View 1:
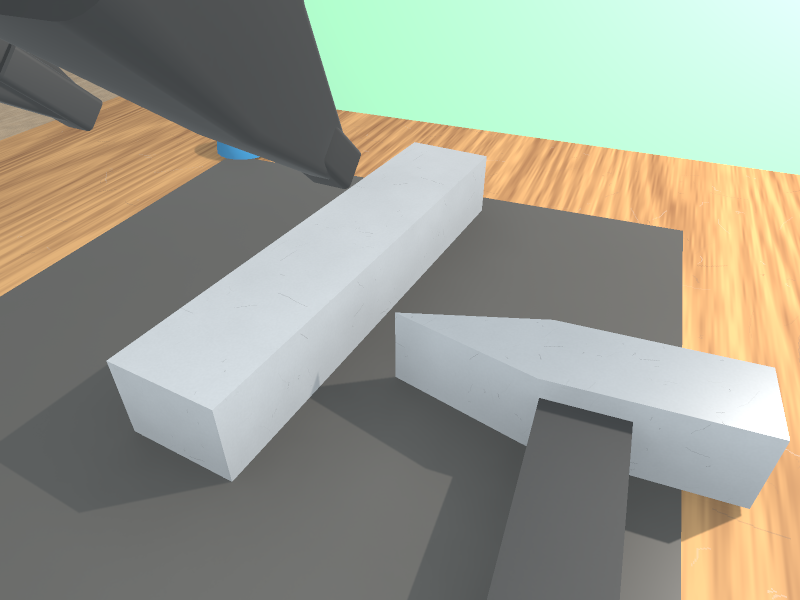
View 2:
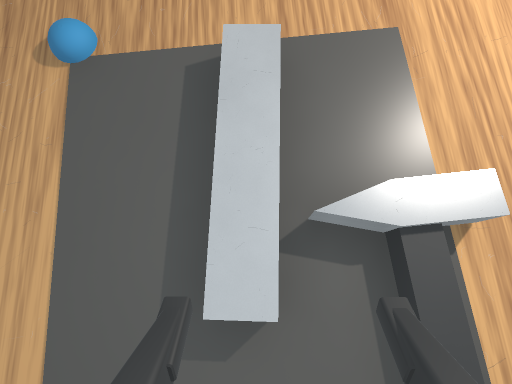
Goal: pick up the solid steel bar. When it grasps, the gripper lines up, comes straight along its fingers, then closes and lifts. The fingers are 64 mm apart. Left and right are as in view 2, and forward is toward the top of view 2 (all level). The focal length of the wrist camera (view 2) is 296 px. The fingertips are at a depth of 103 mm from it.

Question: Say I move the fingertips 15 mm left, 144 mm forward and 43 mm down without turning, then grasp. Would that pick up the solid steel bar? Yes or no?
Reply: No

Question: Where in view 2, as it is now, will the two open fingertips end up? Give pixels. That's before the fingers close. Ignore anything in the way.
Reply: (196, 48) and (301, 46)

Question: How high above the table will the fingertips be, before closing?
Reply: 61 mm

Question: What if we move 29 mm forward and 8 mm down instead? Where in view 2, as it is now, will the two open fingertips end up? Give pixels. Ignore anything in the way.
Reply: (200, 224) and (361, 224)
